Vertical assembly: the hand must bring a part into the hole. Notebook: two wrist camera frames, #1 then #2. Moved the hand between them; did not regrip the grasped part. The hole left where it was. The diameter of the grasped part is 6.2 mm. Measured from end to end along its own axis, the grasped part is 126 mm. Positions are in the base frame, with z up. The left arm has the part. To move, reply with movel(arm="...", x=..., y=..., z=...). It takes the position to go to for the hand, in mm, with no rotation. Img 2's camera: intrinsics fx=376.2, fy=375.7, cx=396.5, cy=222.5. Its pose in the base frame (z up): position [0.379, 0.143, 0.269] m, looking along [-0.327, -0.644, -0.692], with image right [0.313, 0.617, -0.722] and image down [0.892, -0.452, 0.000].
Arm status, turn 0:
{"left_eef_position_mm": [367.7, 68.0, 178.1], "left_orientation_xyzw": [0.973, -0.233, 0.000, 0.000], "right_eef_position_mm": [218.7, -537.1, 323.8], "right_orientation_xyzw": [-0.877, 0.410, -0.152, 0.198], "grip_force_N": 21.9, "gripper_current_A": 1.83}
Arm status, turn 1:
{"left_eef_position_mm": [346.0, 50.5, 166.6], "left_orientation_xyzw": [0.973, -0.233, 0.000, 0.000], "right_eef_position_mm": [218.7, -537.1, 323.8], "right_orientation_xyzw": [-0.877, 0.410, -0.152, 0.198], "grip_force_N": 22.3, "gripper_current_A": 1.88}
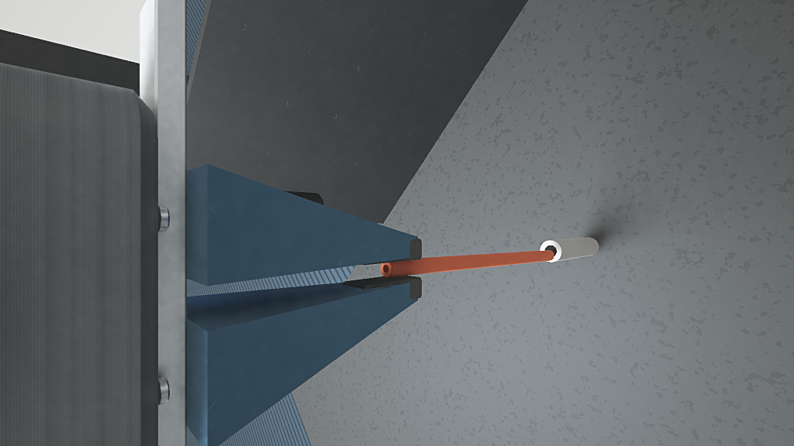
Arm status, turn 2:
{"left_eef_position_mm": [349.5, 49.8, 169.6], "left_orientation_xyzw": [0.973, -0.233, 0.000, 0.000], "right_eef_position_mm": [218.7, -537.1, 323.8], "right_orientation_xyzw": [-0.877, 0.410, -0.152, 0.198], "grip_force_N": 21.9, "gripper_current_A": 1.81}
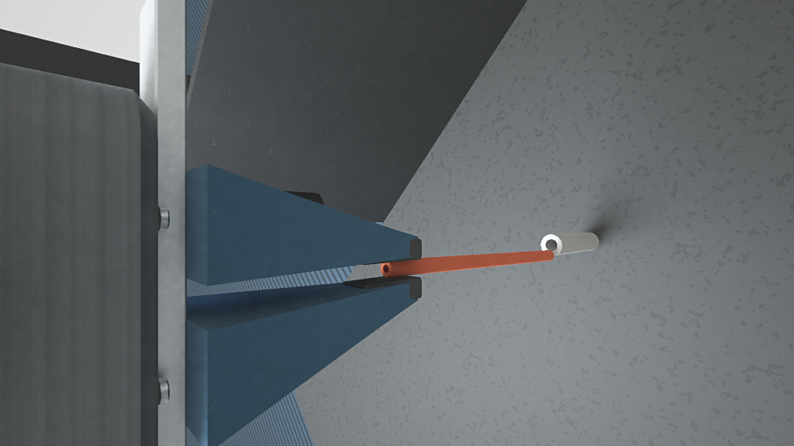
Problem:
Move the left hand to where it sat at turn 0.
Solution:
movel(arm="left", x=367.7, y=68.0, z=178.1)
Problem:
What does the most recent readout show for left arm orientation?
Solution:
[0.973, -0.233, 0.000, 0.000]
